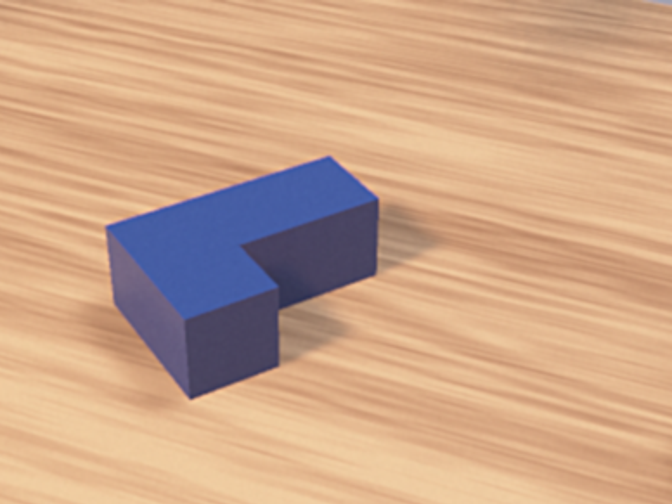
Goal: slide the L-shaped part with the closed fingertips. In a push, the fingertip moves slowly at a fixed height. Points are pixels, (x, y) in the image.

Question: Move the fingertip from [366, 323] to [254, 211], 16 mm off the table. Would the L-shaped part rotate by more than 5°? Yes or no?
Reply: Yes
